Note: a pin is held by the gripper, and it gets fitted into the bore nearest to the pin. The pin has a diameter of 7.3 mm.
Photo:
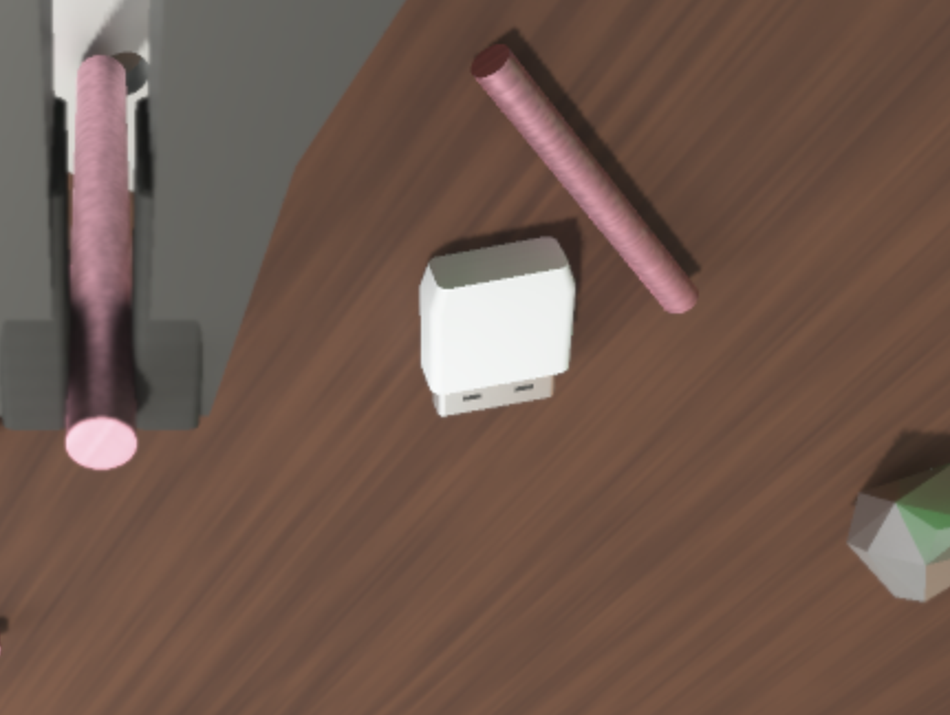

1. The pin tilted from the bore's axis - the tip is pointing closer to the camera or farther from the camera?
Farther
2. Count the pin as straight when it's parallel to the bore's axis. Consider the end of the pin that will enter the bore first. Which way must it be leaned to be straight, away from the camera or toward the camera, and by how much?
Toward the camera, 9°
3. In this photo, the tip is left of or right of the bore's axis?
Left
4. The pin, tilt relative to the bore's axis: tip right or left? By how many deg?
Right, 9 degrees
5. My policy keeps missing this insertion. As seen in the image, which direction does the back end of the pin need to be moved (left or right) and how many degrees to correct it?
Right, 9 degrees
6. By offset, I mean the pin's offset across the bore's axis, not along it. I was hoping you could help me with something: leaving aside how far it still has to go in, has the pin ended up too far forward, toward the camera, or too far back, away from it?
forward
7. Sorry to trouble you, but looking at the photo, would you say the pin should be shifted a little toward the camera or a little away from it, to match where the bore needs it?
away
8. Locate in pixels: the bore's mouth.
(123, 74)
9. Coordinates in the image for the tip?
(101, 77)
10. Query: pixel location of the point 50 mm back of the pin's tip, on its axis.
(101, 287)
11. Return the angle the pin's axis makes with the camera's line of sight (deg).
29 degrees
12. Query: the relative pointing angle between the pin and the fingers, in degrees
90 degrees
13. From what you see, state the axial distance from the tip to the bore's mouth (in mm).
2.9 mm
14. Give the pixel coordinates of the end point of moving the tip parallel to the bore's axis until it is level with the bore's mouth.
(97, 66)
